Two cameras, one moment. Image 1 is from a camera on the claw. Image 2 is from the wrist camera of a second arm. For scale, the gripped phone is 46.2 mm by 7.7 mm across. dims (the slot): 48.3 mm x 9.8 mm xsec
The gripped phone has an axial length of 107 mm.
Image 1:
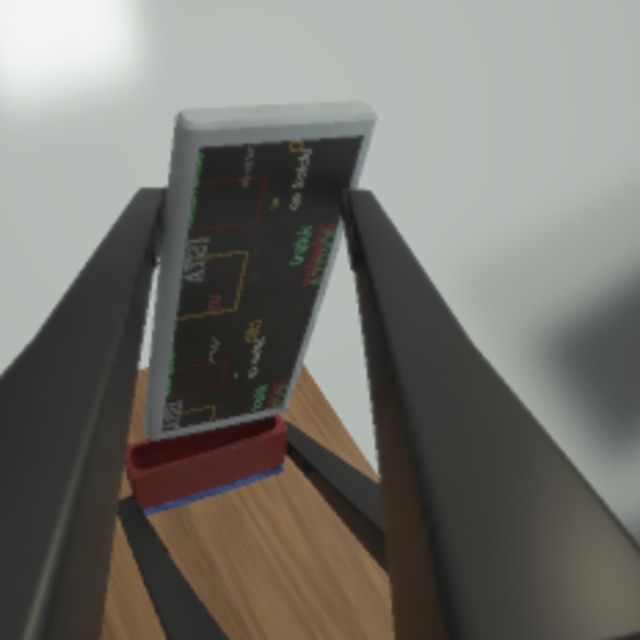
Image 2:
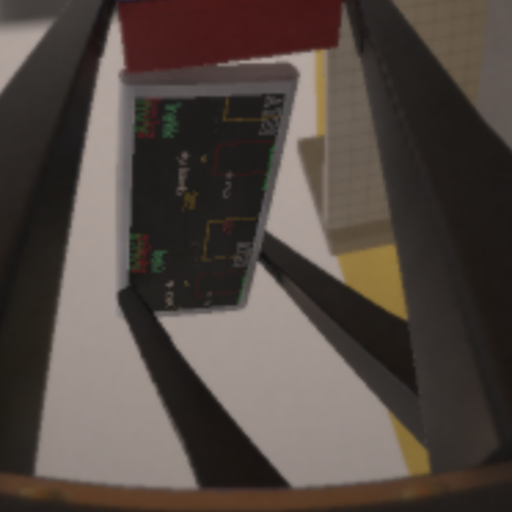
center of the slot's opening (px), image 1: (204, 439)
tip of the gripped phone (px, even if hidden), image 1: (217, 418)
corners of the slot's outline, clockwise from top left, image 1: (126, 448), (268, 405), (281, 427), (135, 472)
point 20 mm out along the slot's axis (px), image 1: (201, 400)
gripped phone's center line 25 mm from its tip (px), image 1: (228, 368)
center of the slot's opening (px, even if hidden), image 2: (230, 45)
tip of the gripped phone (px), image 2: (211, 71)
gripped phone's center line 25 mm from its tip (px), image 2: (202, 144)
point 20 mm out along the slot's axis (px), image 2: (230, 103)
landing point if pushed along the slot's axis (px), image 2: (210, 46)
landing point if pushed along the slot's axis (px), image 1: (217, 434)
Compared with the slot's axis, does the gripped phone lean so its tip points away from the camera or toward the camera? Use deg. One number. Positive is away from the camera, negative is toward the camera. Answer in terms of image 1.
+1.8
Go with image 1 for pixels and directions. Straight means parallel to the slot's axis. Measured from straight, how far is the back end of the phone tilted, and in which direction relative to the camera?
1.8°, toward the camera
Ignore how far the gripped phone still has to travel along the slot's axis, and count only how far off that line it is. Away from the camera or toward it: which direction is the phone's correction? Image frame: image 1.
Toward the camera.
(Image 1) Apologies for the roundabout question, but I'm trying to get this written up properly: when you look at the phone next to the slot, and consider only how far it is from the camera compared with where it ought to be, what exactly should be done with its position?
Move it closer to the camera
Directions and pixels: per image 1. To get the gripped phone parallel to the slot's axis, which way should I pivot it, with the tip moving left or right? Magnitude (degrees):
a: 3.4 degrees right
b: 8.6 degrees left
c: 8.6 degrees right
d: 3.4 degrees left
c
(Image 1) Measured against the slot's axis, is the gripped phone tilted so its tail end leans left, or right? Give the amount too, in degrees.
8.6 degrees right
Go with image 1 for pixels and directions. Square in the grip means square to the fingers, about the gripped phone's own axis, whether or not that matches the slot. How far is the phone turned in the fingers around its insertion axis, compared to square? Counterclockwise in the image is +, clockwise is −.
22.6°
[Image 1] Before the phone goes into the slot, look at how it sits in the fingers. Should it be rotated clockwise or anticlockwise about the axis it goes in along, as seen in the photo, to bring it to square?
It should be rotated clockwise.
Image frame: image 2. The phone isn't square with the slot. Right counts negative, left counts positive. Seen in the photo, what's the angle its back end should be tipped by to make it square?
-6.8°
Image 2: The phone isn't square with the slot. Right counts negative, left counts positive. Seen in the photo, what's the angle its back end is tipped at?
6.8°
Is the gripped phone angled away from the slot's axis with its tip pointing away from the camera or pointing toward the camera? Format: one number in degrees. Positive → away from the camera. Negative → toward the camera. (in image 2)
+5.6
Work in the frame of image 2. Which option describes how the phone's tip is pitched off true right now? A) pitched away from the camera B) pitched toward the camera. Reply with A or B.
A
